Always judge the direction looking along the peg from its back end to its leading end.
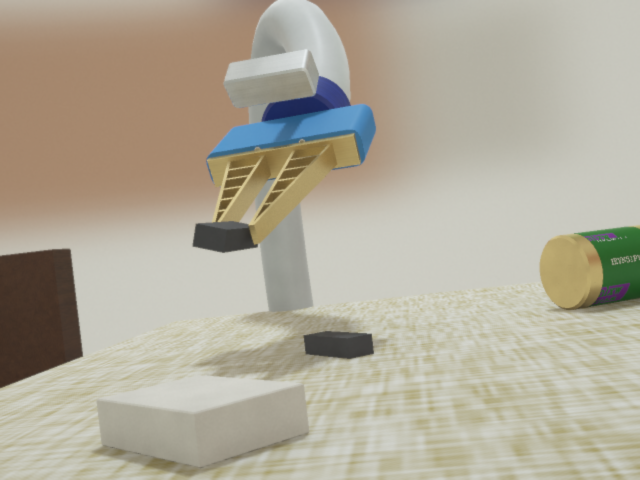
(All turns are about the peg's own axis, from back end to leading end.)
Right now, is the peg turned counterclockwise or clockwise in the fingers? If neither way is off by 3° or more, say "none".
Counterclockwise
